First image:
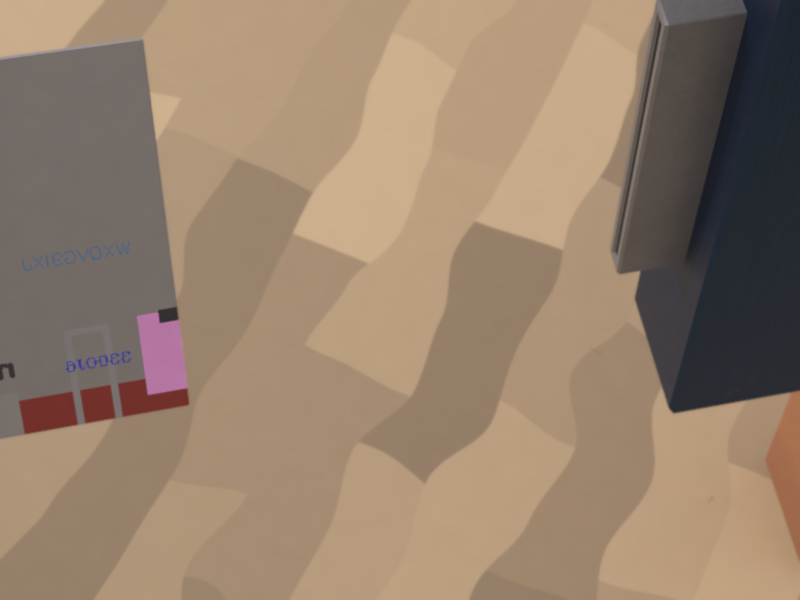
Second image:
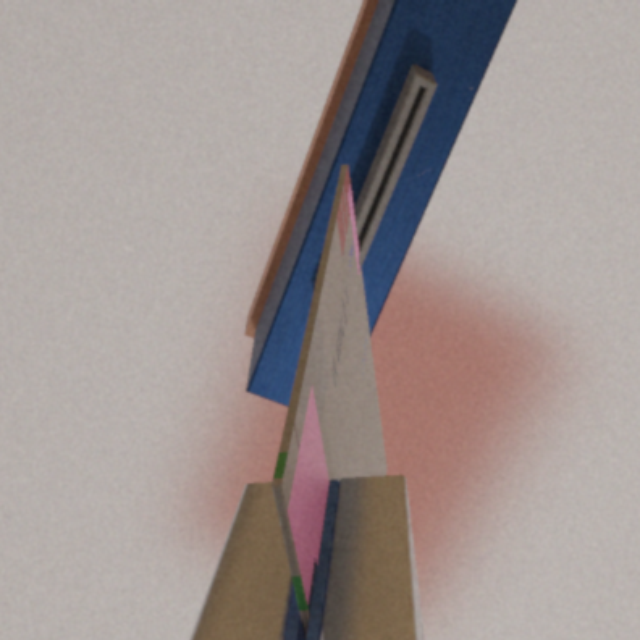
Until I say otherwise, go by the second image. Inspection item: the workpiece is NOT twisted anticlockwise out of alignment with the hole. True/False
False
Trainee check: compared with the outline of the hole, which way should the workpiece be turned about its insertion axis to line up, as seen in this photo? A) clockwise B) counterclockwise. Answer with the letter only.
A
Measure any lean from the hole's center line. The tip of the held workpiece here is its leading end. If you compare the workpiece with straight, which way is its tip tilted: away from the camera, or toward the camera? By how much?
Toward the camera, 2.9 degrees
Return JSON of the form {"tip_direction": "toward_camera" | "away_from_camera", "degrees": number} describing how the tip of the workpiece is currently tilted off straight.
{"tip_direction": "toward_camera", "degrees": 2.9}
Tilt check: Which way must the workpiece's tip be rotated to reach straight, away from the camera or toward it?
The tip must be rotated 2.9° away from the camera.
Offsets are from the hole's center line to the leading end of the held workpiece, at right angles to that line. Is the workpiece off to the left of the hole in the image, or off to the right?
It's off to the left.
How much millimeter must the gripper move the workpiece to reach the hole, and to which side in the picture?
3.0 mm to the right
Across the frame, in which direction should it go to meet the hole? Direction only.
right
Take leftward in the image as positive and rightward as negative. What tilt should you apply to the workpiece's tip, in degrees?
4.5°
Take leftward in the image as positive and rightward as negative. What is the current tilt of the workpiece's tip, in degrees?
-4.5°
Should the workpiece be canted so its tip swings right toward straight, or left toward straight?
Left
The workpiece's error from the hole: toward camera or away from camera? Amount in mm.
Away from camera, 0.9 mm.
